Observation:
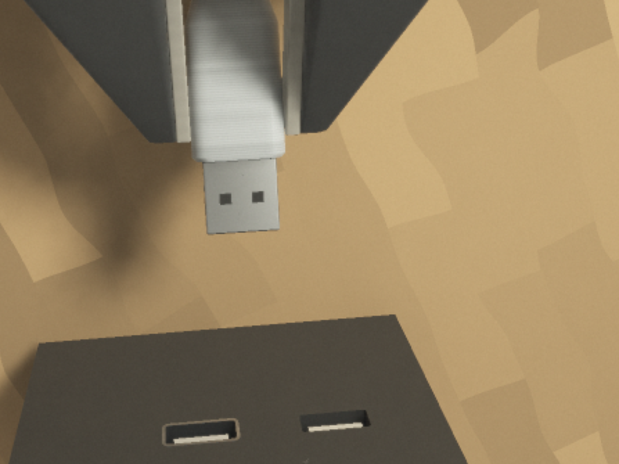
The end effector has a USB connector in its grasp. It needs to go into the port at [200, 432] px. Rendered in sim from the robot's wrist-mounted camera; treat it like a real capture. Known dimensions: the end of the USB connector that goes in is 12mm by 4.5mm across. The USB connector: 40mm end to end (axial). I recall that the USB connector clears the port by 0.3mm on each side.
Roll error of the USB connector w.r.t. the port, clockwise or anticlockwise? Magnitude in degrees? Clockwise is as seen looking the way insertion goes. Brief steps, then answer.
Across its leading end, its midline runs from (206, 232) to (278, 228)
Matched to the port, that would run from (206, 232) to (278, 228)
So it's rolled about 0°
Answer: 0°
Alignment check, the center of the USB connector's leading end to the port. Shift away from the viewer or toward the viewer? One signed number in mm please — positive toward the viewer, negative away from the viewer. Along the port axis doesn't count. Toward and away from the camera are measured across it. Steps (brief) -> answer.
Leading end at (242, 230), port at (200, 432)
Gap along the axis ≈ 37.7 mm
Pushed straight in, it lands at (251, 420)
Its miss has a component of 8.6 px away from the viewer
Scale that way ≈ 3.54 px/mm
Offset = 8.6 / 3.54 = 2.4 mm
Answer: +2.4
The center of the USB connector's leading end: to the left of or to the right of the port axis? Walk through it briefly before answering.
Leading end at (242, 230), port at (200, 432)
Gap along the axis ≈ 37.7 mm
Pushed straight in, it lands at (251, 420)
Its miss has a component of 51.8 px to the right
Scale that way ≈ 5.58 px/mm
Offset = 51.8 / 5.58 = 9.3 mm
Answer: right
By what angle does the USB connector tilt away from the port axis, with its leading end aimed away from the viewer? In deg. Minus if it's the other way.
-15
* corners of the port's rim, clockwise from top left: (165, 426), (235, 420), (237, 438), (165, 444)
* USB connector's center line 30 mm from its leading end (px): (232, 47)
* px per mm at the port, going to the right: 5.6
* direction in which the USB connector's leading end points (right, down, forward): [0.06, 0.99, 0.10]
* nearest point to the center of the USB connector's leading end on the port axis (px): (186, 240)
